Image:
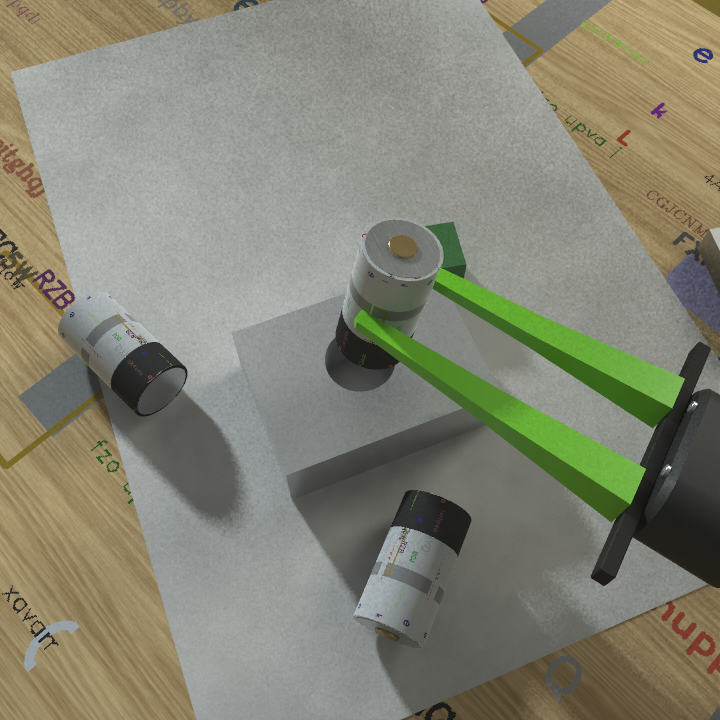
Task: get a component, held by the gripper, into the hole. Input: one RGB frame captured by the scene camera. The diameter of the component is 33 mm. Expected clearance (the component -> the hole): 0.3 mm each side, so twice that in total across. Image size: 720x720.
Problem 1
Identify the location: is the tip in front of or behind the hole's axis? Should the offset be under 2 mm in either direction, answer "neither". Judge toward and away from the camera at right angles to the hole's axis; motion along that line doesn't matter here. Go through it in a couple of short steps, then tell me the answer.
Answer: Tip at (371, 339), hole at (360, 359)
Gap along the axis ≈ 25.4 mm
Pushed straight in, it lands at (370, 364)
Its miss has a component of 5.0 px toward the viewer
Scale that way ≈ 1.89 px/mm
Offset = 5.0 / 1.89 = 2.6 mm
Final answer: In front
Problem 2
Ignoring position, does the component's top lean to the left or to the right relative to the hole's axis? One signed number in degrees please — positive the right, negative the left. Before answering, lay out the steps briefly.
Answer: Tip at (371, 339)
50 mm back along its center line: (396, 266)
If it were straight, that would be at (373, 279)
The difference has a component of 22.7 px to the right
At about 2.53 px/mm, that's 22.7 / 2.53 = 9.0 mm
Its top leans asin(9.0 / 50) = 10° that way, so its tip points to the left
Final answer: 10
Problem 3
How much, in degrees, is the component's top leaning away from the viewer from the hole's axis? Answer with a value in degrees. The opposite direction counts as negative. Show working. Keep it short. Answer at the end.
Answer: Tip at (371, 339)
50 mm back along its center line: (396, 266)
If it were straight, that would be at (373, 279)
The difference has a component of 15.6 px away from the viewer
At about 2.15 px/mm, that's 15.6 / 2.15 = 7.3 mm
Its top leans asin(7.3 / 50) = 8° that way, so its tip points toward the viewer
Final answer: 8
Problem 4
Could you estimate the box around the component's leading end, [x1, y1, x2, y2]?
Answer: [335, 310, 407, 370]
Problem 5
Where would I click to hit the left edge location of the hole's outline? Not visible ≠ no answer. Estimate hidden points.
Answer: (324, 358)
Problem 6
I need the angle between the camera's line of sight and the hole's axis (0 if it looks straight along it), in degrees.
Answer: 27°
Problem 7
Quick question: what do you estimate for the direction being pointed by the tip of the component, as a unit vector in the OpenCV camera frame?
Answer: [-0.19, 0.56, 0.81]
